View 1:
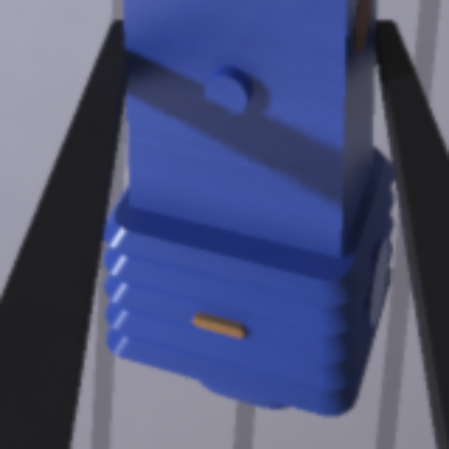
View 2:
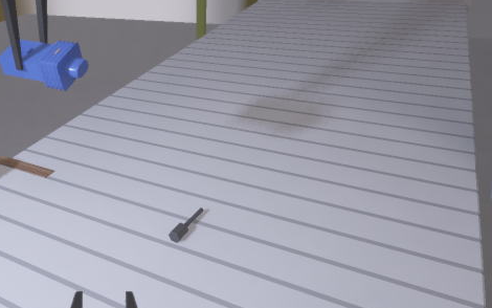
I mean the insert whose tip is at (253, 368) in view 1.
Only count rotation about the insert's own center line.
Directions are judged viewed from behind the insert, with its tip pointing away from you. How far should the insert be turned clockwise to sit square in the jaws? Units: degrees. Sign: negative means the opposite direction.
-18

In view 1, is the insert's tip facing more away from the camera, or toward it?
away

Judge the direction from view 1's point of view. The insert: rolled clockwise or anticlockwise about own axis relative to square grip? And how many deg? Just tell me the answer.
clockwise, 18°

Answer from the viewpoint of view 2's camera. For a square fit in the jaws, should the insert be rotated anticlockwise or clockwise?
clockwise

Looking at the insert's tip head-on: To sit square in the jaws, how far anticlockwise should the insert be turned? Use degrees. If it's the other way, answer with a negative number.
-18
